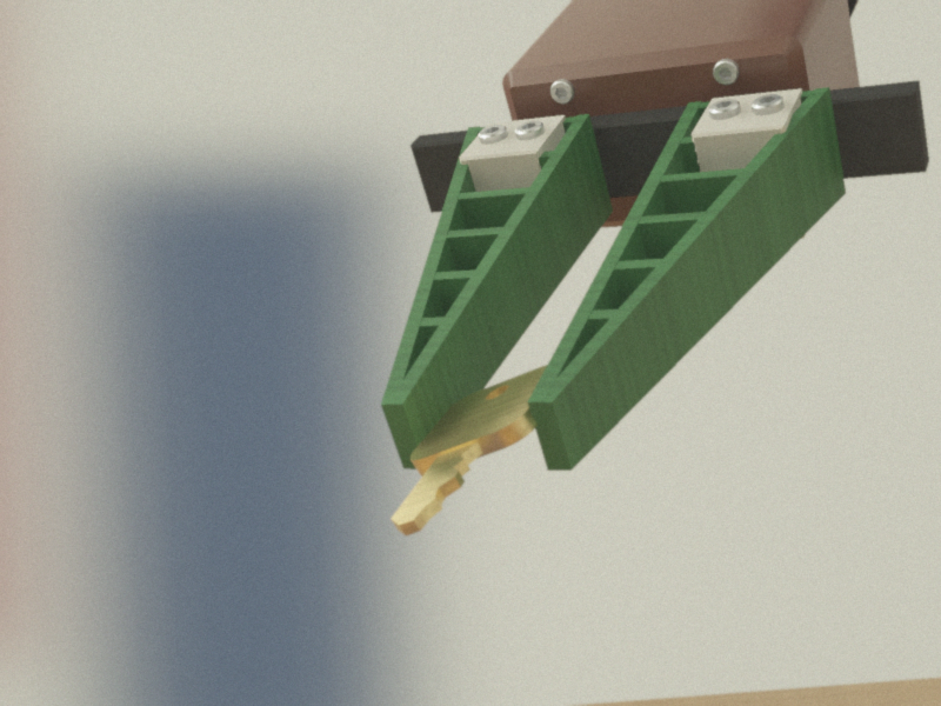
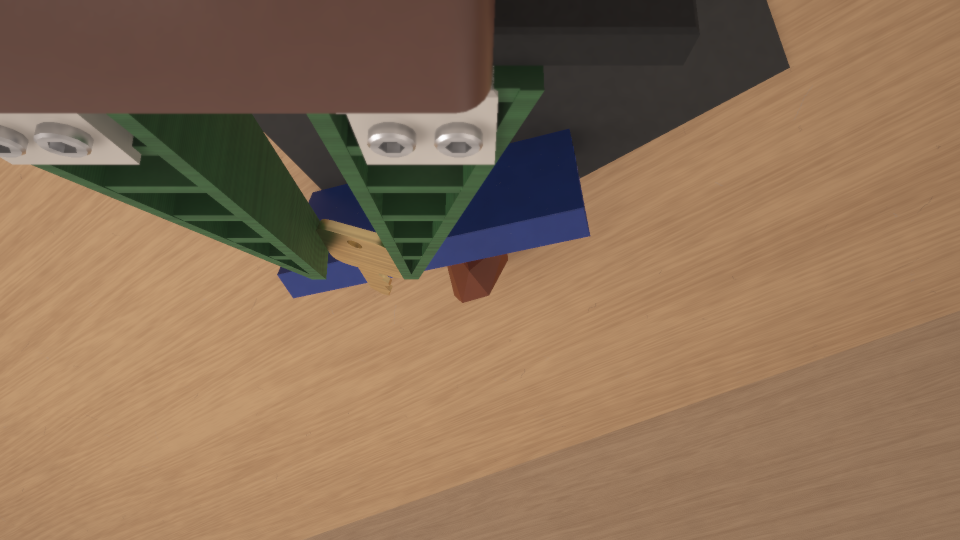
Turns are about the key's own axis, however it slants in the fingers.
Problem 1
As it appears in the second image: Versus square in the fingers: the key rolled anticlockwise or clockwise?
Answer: clockwise
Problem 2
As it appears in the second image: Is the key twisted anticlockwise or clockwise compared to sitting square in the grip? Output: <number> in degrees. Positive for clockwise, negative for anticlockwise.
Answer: 18
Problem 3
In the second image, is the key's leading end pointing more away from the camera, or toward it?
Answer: away
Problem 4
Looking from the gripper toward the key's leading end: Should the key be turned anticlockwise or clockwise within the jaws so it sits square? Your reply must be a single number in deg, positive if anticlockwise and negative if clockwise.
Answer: 18
